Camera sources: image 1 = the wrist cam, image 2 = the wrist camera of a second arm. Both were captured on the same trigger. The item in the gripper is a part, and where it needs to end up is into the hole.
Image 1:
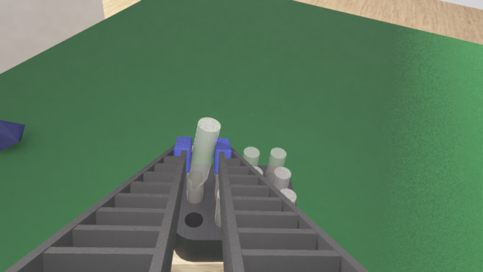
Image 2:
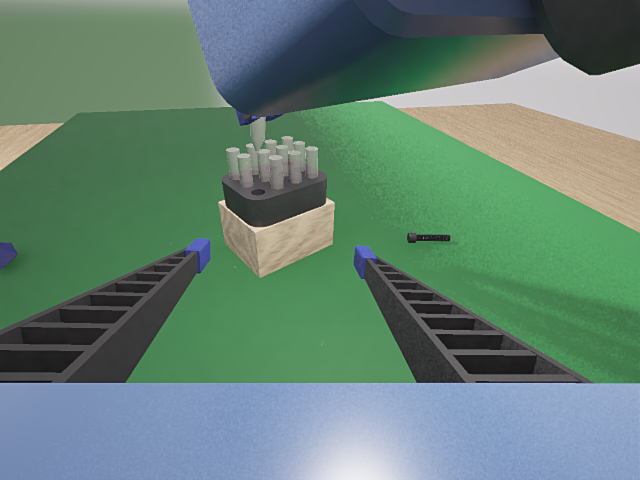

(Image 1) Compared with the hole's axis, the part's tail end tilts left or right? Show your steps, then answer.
Tip at (194, 187)
30 mm back along its center line: (205, 139)
If it were straight, that would be at (196, 139)
The difference has a component of 9.8 px right
At about 2.44 px/mm, that's 9.8 / 2.44 = 4.0 mm
Its tail end leans asin(4.0 / 30) = 8° that way, so its tip points left
So: Right

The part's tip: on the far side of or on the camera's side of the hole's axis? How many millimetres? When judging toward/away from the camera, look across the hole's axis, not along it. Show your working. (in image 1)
Image 1: tip at (194, 187), hole at (193, 219)
Image 2: tip at (257, 150), hole at (258, 192)
Let g be the gap along the axis, d the offset away from image 1's camera, and s the offset to the right in image 1
s ≈ -0.1 mm
In image 1 it looks 14.5 mm out along the axis: 0.59 g + 0.81 d = 14.5
In image 2 it looks 25.5 mm out along the axis: 0.9 g + 0.38 d + 0.21 s = 25.5
Solving: g = 30.0 mm, d = -4.0 mm
So: Camera's side, 4.0 mm
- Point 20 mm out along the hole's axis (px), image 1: (194, 195)
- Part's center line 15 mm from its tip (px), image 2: (257, 125)
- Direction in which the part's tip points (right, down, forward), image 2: [-0.12, 0.87, 0.48]
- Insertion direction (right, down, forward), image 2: [-0.02, 0.83, 0.56]
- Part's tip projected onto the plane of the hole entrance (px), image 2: (260, 194)
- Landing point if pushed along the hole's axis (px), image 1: (193, 225)

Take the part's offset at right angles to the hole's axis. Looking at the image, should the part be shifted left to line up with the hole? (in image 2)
Yes

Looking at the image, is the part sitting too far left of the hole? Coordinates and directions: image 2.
No
